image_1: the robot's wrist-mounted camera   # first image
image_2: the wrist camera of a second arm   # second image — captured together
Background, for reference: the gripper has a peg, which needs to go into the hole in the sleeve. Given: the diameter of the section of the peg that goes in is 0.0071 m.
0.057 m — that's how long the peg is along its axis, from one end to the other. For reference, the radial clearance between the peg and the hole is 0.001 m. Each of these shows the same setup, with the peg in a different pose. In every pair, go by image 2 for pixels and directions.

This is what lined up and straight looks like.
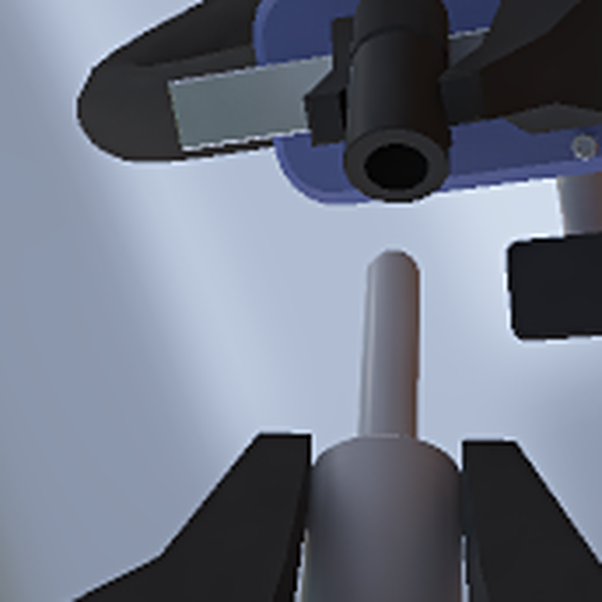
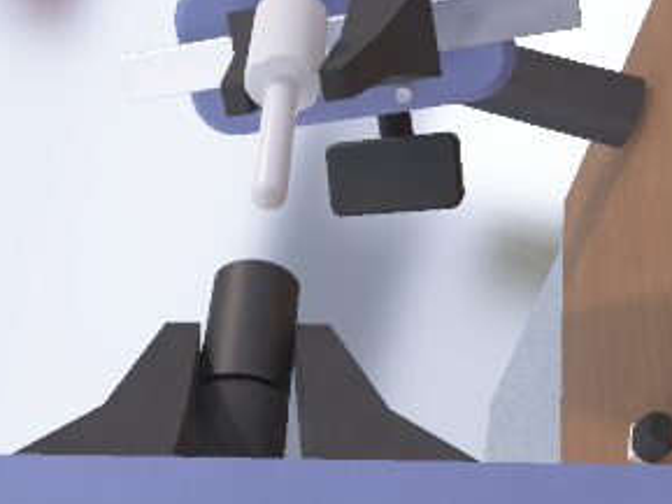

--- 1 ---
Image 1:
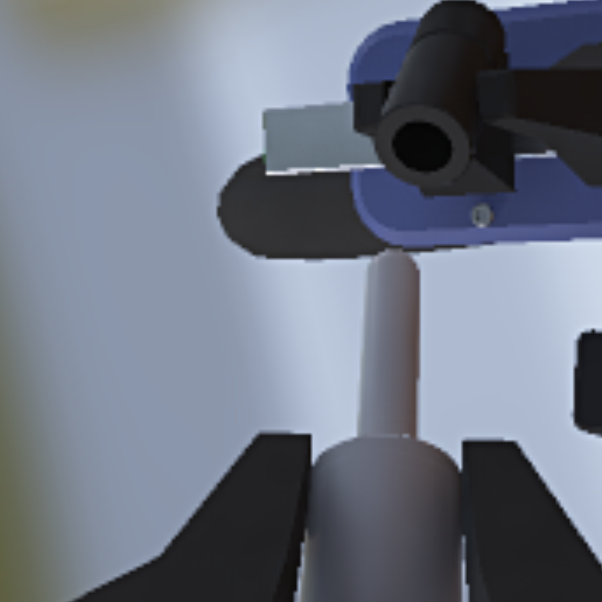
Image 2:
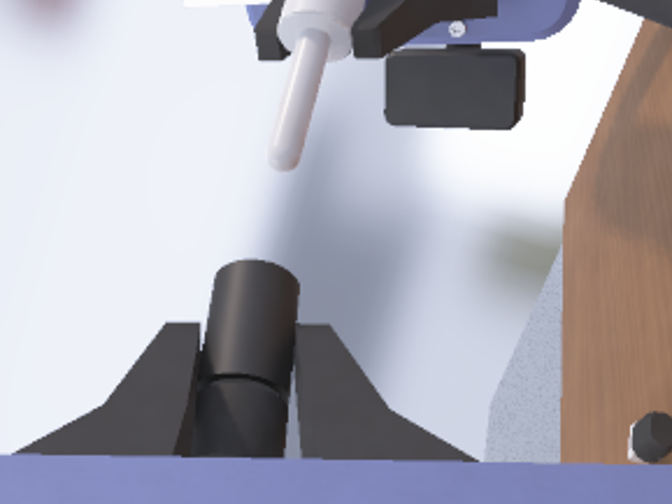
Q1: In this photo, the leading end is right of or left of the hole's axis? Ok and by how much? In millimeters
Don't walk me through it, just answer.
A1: 1.3 mm right
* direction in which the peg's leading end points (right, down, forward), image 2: [-0.25, 0.85, -0.46]

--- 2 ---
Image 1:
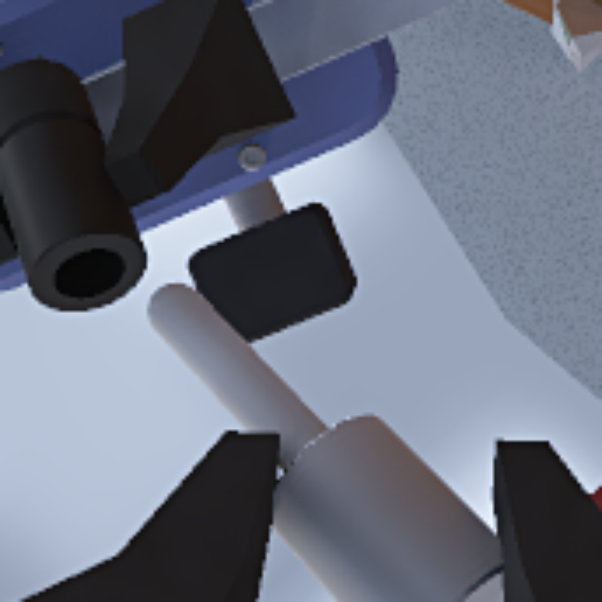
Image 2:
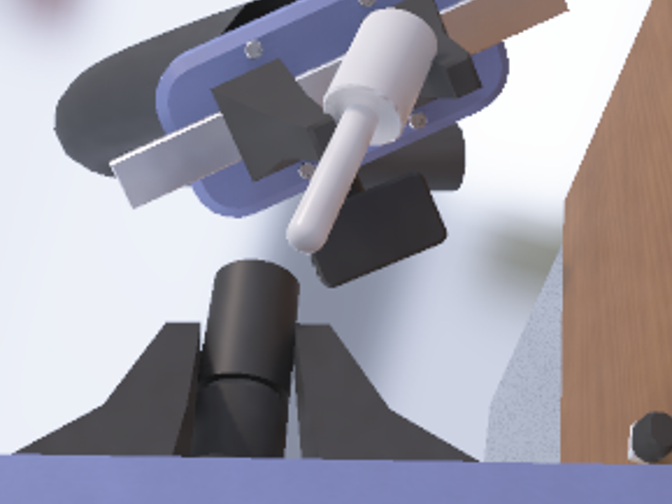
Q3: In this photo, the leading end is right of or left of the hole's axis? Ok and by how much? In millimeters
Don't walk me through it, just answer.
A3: 6.8 mm right
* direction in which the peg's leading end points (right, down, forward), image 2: [-0.40, 0.75, -0.53]

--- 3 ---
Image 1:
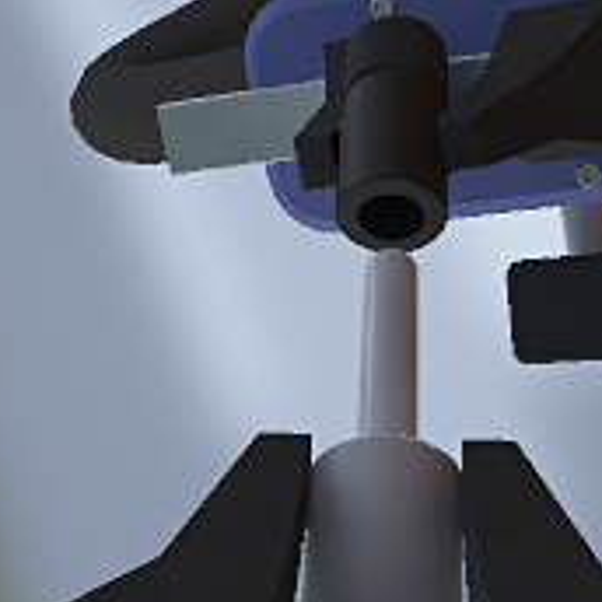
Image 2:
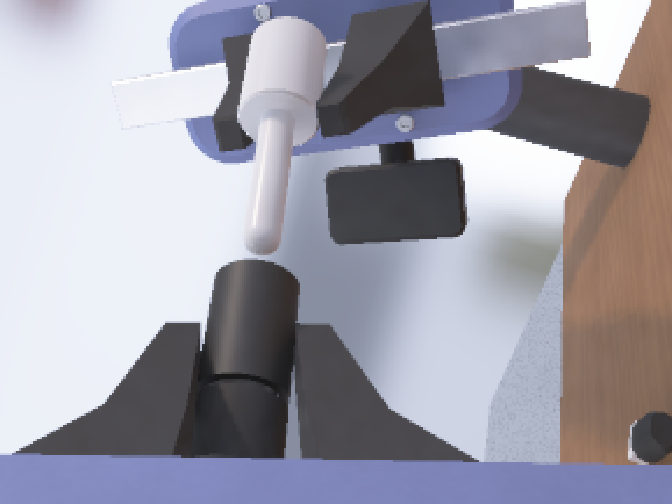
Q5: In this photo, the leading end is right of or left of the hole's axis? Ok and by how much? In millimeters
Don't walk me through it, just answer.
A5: 0.3 mm left
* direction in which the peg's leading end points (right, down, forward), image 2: [-0.12, 0.76, -0.64]

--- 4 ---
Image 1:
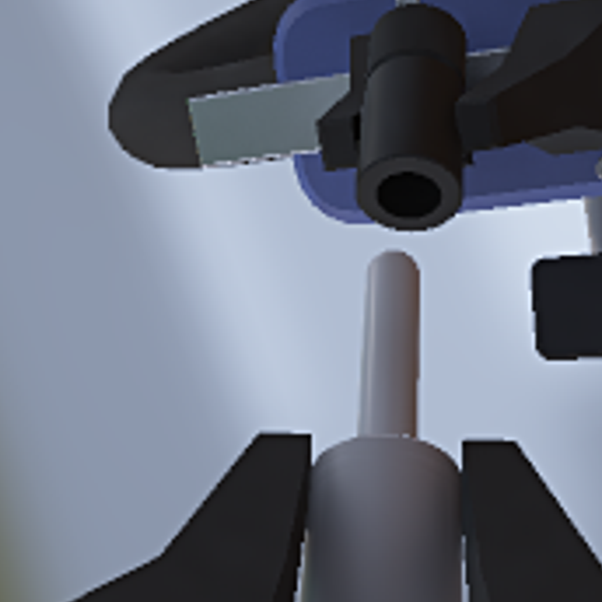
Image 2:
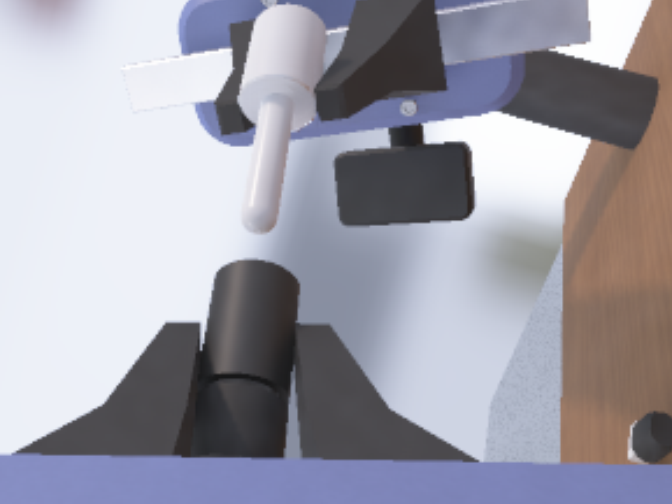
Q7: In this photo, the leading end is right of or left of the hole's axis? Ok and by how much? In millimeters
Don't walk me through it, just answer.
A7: 1.4 mm left
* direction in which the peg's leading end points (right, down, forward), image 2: [-0.14, 0.76, -0.63]

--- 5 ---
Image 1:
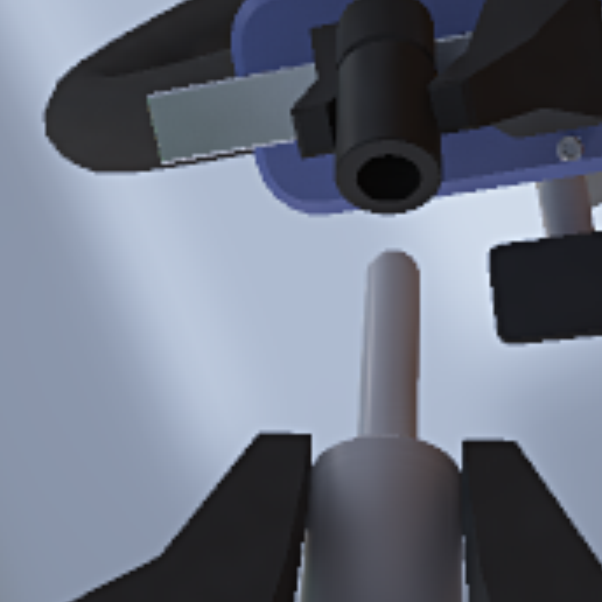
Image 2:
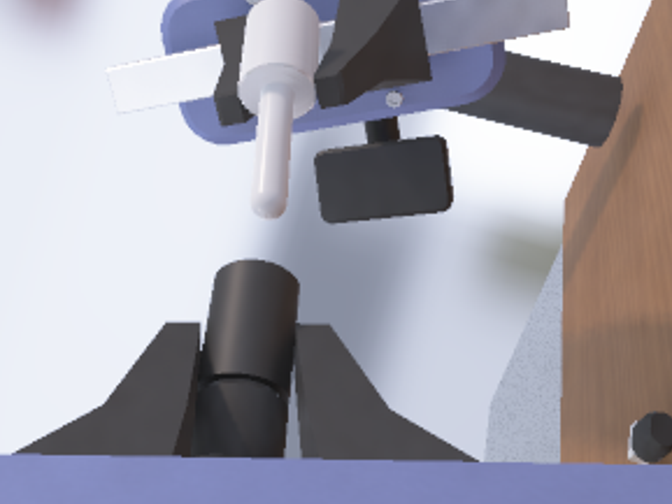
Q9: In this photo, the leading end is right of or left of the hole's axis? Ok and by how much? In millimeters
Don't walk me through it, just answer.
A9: 0.3 mm right
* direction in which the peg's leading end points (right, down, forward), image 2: [-0.08, 0.75, -0.65]
